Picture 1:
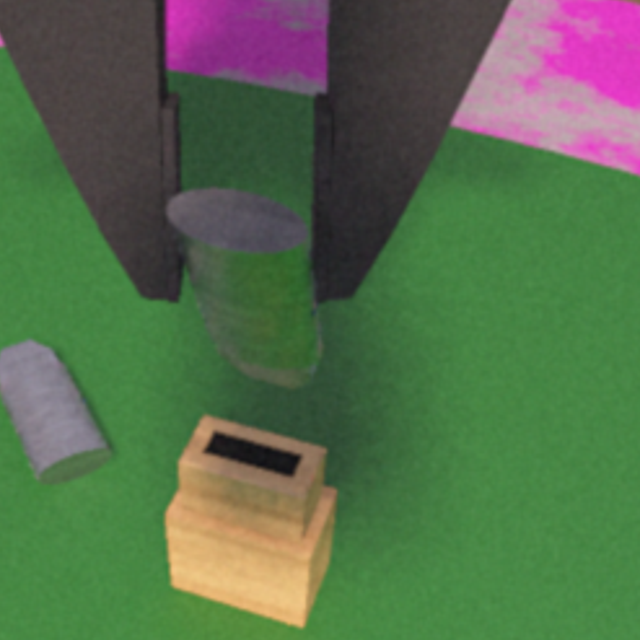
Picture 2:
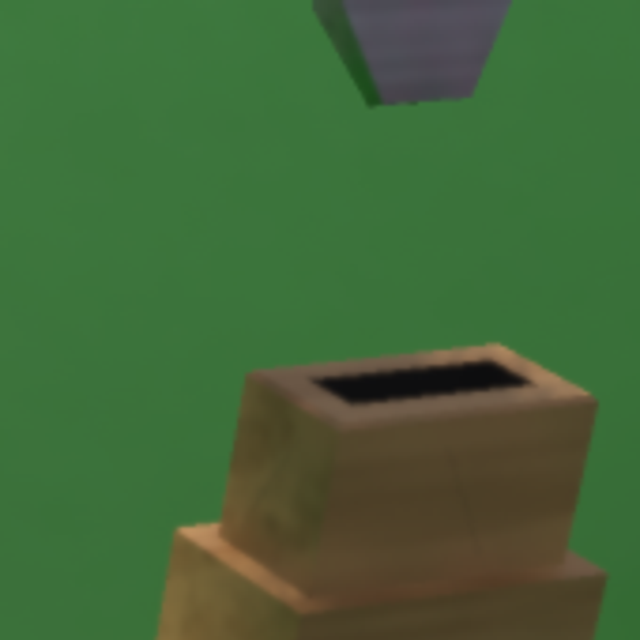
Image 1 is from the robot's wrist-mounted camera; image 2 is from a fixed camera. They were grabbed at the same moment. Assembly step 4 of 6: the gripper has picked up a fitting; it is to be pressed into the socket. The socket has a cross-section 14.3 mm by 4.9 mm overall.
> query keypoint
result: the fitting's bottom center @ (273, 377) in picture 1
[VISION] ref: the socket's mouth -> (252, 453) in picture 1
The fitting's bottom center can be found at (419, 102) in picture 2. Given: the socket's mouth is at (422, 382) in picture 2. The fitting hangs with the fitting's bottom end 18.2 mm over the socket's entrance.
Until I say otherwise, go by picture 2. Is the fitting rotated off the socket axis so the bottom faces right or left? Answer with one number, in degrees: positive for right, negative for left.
13
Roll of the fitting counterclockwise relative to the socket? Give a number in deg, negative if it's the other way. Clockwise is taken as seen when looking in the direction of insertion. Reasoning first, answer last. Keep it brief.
Across its bottom, its midline runs from (376, 105) to (463, 98)
Matched to the socket, that would run from (376, 105) to (462, 98)
So it's rolled about 1° clockwise
Final answer: -1
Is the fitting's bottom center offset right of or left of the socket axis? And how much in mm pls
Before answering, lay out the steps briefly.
Bottom at (419, 102), socket at (422, 382)
Gap along the axis ≈ 18.2 mm
Pushed straight in, it lands at (368, 379)
Its miss has a component of 54.3 px left
Scale that way ≈ 16.16 px/mm
Offset = 54.3 / 16.16 = 3.4 mm
Final answer: left, 3.4 mm
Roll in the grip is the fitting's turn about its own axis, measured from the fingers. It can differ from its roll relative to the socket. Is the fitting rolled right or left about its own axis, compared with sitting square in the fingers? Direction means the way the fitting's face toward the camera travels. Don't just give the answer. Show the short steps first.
Across its bottom, its midline runs from (376, 105) to (463, 98)
Square in the fingers, that would run from (389, 103) to (449, 100)
So it's rolled about 20° left
Final answer: left
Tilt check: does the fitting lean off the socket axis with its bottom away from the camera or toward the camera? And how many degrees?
toward, 17 deg
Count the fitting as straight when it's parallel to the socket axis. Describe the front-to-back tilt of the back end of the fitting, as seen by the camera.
Leaning away from the camera
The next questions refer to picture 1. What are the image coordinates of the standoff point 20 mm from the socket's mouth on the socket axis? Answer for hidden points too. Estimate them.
(253, 355)
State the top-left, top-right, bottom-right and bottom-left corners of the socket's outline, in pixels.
(214, 430), (303, 455), (293, 478), (201, 452)
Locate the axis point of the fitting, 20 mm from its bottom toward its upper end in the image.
(255, 303)
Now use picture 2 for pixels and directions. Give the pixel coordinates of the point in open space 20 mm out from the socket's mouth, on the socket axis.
(482, 76)
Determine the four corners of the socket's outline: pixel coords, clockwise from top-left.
(306, 379), (491, 359), (538, 385), (351, 405)
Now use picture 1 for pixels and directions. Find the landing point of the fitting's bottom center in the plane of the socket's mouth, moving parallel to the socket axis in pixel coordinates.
(270, 466)
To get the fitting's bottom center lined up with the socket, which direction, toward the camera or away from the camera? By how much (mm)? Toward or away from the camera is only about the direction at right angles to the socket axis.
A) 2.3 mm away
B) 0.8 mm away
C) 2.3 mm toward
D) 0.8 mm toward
A
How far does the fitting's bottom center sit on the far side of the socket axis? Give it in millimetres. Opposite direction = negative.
-2.3
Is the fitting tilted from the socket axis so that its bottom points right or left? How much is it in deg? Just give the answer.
right, 7 deg
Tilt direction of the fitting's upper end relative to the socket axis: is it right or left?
left
